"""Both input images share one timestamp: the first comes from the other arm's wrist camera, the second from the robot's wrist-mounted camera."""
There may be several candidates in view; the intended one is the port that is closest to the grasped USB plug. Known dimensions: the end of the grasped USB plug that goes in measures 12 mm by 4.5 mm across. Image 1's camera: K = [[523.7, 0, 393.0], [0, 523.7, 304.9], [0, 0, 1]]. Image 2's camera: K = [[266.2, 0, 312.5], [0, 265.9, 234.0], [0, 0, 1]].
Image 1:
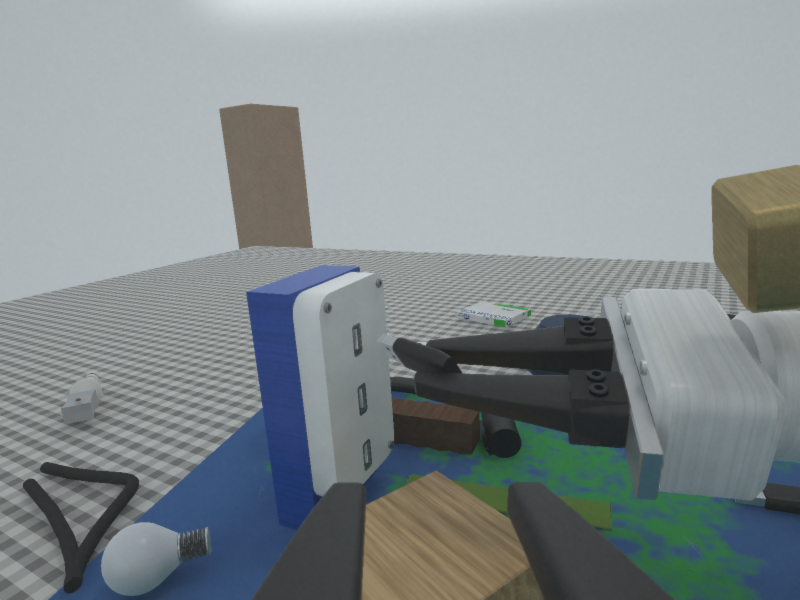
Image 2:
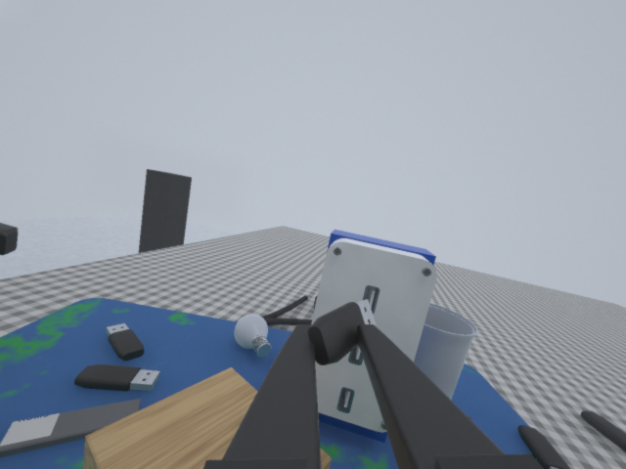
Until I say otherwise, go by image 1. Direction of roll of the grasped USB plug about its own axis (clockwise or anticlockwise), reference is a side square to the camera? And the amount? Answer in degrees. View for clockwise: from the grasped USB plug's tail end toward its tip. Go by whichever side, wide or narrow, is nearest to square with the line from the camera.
Clockwise, 26°
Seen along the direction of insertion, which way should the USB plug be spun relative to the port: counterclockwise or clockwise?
It should be spun clockwise.
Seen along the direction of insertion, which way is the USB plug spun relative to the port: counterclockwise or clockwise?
It's spun counterclockwise.
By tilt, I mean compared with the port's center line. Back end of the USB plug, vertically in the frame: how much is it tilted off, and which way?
9°, down
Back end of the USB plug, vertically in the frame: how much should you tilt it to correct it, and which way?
9°, up
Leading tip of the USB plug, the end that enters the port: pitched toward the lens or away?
Away
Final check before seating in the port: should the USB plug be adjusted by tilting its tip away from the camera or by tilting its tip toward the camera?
It should be adjusted by tilting its tip 23° toward the camera.
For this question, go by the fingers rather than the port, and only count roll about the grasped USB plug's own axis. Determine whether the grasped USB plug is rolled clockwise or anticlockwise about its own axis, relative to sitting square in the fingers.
Anticlockwise
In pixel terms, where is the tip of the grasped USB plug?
[386, 345]
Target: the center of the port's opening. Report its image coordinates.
[357, 339]
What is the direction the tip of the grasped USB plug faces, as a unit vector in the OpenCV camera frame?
[-0.62, -0.17, 0.76]
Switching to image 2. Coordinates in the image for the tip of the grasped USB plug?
[367, 313]
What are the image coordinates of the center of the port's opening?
[370, 299]
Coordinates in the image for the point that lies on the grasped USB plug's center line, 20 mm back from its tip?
[347, 326]
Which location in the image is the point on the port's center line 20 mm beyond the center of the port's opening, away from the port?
[371, 316]
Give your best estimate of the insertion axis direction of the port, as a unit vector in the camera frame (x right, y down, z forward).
[0.18, -0.12, 0.98]
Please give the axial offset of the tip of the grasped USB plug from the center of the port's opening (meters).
0.0154 m
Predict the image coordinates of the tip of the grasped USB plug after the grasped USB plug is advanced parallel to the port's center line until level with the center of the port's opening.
[367, 300]
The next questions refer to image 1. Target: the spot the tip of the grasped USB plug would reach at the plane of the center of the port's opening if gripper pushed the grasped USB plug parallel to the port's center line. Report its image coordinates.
[356, 342]
